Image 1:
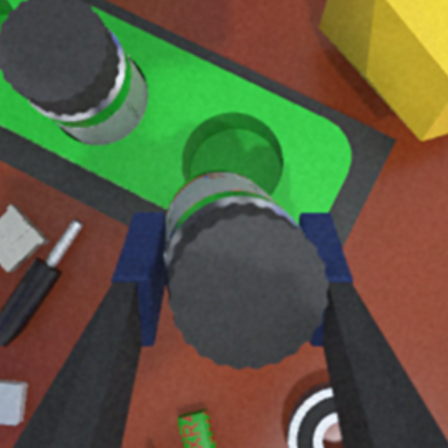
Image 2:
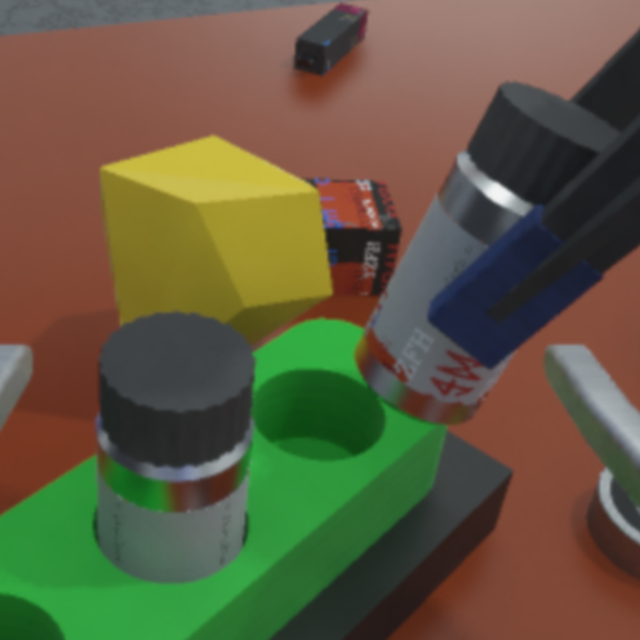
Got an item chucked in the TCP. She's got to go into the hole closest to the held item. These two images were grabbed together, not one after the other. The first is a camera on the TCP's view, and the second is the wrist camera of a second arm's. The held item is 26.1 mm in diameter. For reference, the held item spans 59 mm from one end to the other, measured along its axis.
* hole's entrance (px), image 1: (232, 162)
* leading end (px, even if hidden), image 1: (218, 221)
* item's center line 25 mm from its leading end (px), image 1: (228, 244)
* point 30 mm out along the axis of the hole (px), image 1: (225, 139)
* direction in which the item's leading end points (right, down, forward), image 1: [-0.10, -0.18, 0.98]
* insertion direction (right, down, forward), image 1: [0.05, 0.09, 0.99]
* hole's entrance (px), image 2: (318, 412)
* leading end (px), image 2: (411, 386)
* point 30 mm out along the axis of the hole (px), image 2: (336, 294)
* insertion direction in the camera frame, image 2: [-0.09, 0.79, 0.61]
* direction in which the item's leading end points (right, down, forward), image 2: [-0.38, 0.78, 0.49]
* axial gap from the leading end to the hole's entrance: 14.5 mm
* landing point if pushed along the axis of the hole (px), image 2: (399, 440)
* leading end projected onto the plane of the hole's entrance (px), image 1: (222, 225)

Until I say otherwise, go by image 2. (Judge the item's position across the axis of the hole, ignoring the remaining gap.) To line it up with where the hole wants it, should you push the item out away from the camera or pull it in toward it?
Push out

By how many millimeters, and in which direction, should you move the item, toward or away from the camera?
3.7 mm away from the camera

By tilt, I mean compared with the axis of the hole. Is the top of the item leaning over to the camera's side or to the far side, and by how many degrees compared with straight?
To the far side, 8 degrees.

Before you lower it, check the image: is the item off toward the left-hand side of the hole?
No

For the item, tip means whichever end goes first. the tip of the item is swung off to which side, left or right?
left

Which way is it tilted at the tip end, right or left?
left

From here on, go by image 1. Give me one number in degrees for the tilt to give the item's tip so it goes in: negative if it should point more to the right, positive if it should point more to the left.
-9°

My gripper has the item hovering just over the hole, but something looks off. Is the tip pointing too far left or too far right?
Too far left.
